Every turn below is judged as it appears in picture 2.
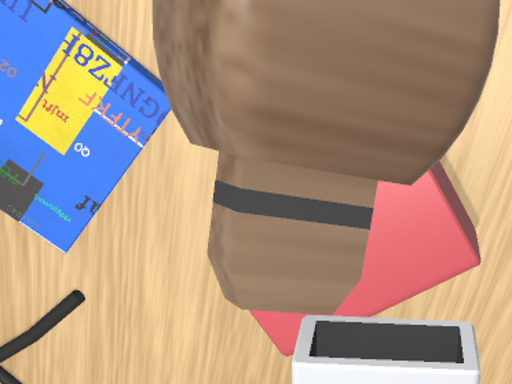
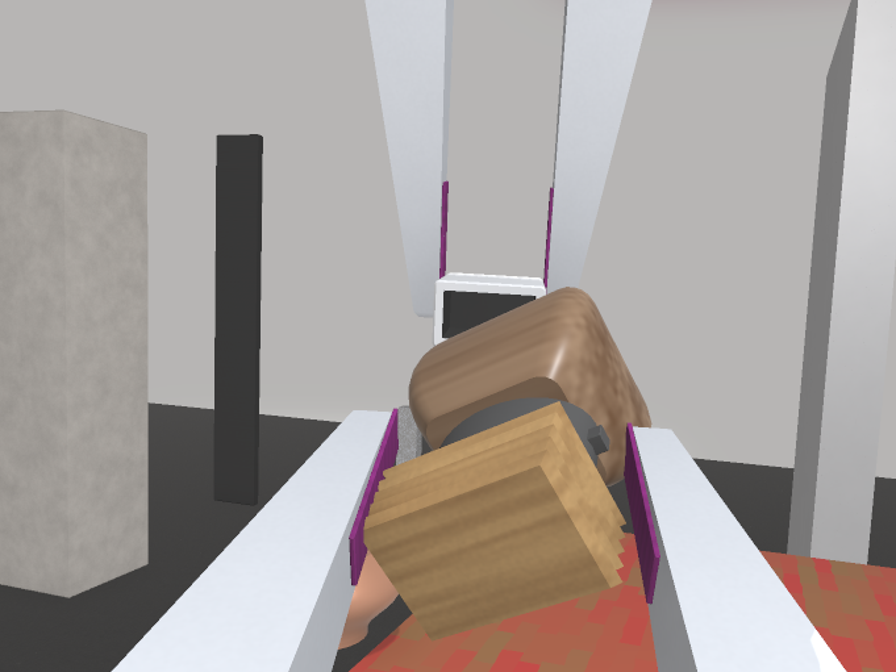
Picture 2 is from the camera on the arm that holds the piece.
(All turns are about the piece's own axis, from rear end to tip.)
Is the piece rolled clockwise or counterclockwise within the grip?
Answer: counterclockwise
